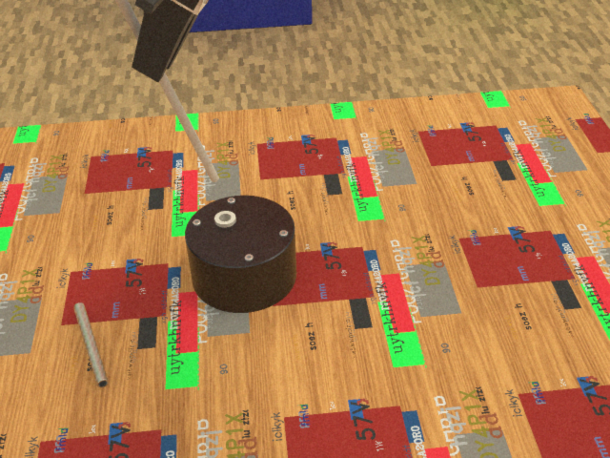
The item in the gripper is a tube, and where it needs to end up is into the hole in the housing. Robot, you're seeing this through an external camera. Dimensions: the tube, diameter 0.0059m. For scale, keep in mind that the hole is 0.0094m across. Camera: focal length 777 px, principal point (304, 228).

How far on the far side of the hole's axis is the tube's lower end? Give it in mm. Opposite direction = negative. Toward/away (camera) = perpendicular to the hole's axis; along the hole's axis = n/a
-27.7
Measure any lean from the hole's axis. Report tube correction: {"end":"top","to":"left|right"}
{"end":"top","to":"right"}
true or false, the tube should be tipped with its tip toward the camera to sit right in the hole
true
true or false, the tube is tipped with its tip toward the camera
false
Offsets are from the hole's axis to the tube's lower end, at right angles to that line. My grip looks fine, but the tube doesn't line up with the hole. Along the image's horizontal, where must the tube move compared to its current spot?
To the right of it.
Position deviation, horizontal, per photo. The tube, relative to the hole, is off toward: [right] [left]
Left
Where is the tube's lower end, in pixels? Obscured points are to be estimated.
(215, 179)
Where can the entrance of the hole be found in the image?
(225, 217)
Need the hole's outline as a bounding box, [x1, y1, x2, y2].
[218, 213, 231, 221]
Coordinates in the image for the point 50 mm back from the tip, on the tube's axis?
(188, 128)
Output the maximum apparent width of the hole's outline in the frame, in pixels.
12 px
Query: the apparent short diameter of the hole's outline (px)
8 px
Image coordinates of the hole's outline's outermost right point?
(231, 216)
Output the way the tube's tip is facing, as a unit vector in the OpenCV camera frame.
[0.24, 0.58, 0.78]
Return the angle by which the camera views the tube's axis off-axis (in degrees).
45°
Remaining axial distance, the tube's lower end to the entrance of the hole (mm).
58.1 mm
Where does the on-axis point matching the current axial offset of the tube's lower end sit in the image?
(217, 154)
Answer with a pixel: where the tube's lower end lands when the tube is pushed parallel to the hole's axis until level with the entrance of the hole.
(222, 242)
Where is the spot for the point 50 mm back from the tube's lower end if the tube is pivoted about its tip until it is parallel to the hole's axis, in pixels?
(207, 116)
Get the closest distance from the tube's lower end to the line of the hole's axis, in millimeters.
27.9 mm
